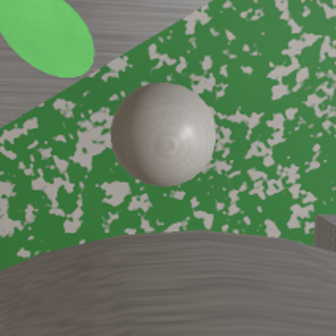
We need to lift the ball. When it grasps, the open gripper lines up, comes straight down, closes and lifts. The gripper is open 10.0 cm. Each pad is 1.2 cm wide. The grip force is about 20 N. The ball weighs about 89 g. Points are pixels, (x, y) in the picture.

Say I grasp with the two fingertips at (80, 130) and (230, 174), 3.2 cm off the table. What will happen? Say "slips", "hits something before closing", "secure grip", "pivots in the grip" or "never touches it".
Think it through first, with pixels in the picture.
Way in: clear.
The fingers overlap it by 3.3 cm from their tips.
Width at the pads: 6.4 cm
Once gripped, the pads press on it about 10° from head-on.
Weight: about 89 g
Center of mass: (162, 134), 1.3 cm horizontally from the middle of where it's gripped
The pads can hold that.
Answer: secure grip
